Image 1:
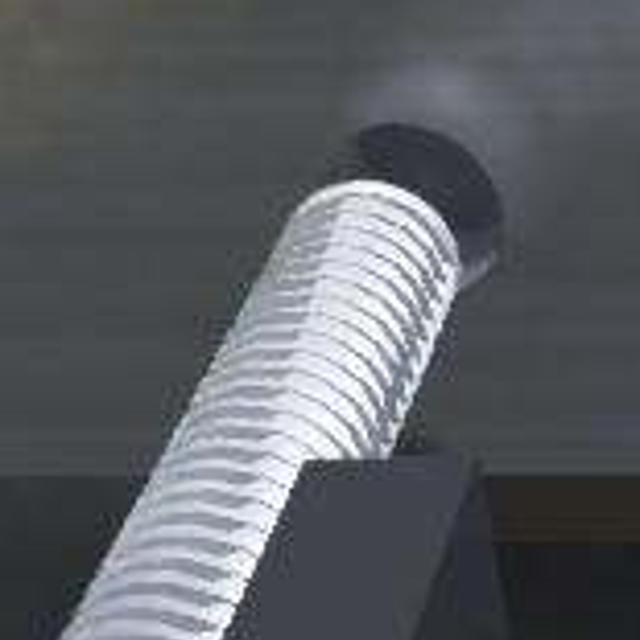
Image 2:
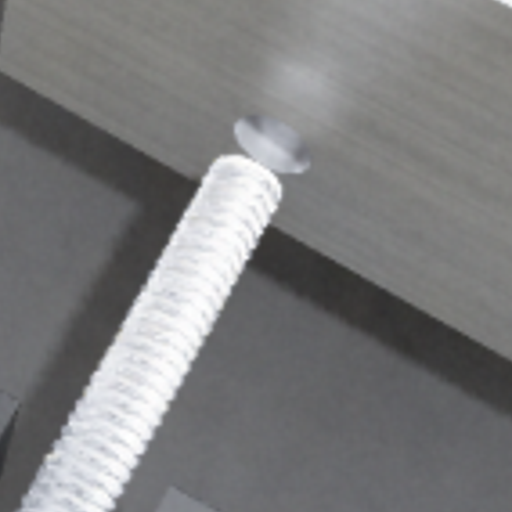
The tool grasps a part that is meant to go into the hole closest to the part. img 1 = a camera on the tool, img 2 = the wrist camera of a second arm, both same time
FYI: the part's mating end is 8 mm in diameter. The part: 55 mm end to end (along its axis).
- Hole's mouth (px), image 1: [409, 211]
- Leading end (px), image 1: [374, 256]
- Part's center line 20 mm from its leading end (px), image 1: [269, 476]
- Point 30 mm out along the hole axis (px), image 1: [204, 525]
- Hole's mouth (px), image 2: [272, 144]
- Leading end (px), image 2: [247, 179]
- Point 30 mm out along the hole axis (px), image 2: [133, 357]
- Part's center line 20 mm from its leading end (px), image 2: [164, 329]
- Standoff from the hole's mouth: 5.4 mm
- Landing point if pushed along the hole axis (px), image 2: [271, 143]
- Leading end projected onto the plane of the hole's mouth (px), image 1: [405, 209]
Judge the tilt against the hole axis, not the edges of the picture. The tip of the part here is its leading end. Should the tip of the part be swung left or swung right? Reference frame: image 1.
It should be swung right.
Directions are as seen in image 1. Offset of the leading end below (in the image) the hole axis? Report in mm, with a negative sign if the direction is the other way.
-0.1
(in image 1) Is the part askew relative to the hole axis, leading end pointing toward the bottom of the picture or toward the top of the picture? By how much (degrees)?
1.4° up
